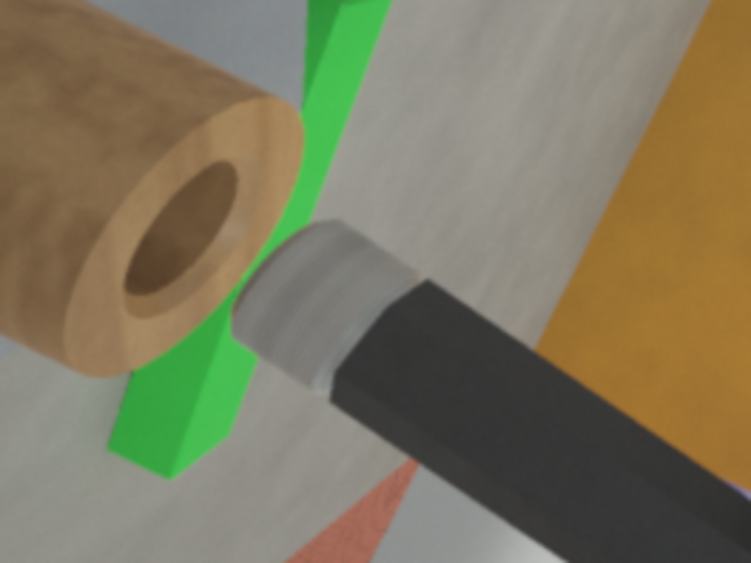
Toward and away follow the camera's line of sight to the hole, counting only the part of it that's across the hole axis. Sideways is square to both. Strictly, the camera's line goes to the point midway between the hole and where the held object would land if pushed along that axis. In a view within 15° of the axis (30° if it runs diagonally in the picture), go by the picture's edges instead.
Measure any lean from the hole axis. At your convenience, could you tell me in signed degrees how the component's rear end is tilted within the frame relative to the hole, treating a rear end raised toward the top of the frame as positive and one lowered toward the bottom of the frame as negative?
-7°

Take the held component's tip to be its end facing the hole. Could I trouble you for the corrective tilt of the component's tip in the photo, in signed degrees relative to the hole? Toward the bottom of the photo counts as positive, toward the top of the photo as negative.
+7°

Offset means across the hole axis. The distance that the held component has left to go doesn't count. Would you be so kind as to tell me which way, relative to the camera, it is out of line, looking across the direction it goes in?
Toward the camera

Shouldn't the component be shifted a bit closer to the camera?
No

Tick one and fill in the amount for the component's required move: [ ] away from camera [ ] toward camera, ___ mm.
Away from camera, 3.6 mm
